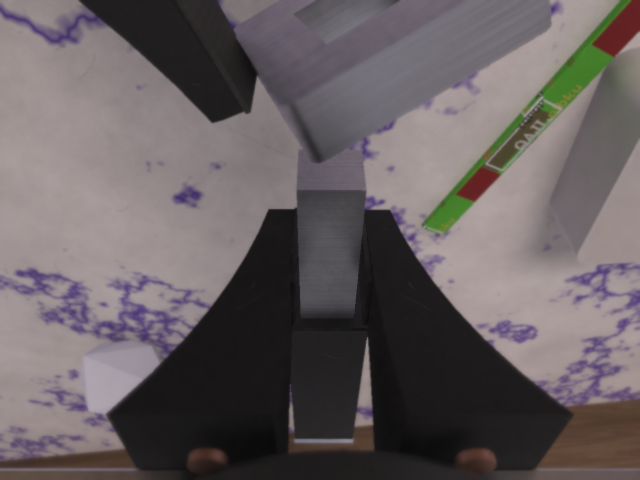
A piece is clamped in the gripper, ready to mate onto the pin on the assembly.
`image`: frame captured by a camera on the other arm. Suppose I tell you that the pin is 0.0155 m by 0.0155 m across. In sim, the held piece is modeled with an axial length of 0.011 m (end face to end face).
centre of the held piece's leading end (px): (379, 55)
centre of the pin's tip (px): (330, 168)
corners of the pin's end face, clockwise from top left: (298, 149), (361, 150), (366, 190), (296, 189)
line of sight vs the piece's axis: 64 degrees
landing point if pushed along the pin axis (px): (366, 181)
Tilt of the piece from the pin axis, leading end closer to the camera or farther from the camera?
farther
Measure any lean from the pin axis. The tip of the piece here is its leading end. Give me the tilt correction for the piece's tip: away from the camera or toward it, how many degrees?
Toward the camera, 4°
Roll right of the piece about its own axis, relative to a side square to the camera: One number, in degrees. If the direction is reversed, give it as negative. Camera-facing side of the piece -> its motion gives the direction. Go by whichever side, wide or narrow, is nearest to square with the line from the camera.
16
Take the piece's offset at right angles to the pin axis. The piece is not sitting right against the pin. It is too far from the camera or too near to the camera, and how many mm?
Too near to the camera, by 4 mm.
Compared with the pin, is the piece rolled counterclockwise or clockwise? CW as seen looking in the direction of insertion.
counterclockwise
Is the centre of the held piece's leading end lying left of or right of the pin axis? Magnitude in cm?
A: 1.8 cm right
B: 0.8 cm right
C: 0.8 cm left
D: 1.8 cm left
B
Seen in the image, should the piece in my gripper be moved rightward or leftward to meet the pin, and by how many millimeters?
Leftward, 8 mm
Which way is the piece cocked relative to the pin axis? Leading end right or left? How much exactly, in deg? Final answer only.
24 degrees right
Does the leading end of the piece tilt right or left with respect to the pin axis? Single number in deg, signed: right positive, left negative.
24
